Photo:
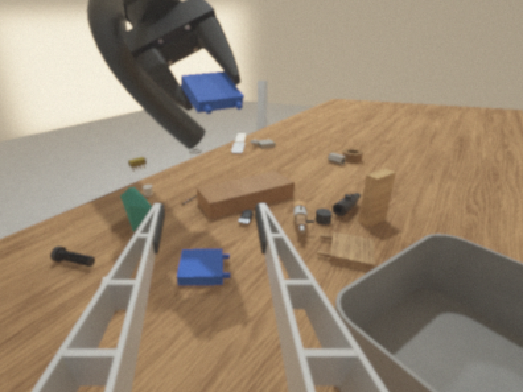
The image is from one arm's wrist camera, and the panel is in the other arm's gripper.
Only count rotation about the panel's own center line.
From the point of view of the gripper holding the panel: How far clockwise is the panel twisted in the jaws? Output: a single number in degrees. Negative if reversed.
-24
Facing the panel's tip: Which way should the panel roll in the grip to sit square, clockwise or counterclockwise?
Counterclockwise
